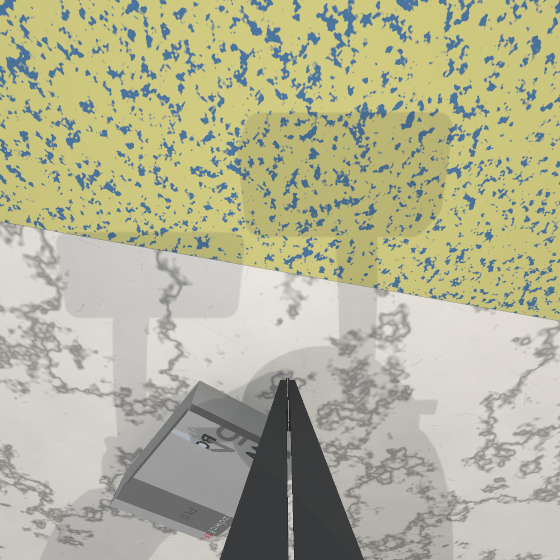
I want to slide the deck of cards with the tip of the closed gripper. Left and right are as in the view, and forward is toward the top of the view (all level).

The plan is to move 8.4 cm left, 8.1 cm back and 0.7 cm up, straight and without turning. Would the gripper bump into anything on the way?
Yes.
